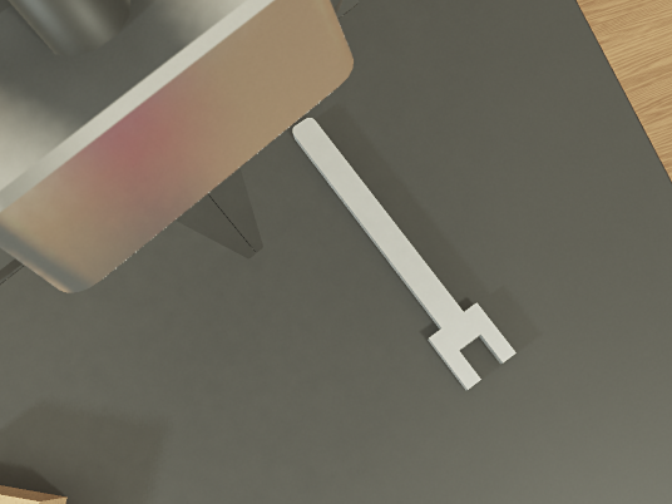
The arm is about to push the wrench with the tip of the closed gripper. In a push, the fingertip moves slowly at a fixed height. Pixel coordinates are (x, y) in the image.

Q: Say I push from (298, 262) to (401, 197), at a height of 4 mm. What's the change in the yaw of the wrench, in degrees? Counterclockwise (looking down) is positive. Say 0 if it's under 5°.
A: -21
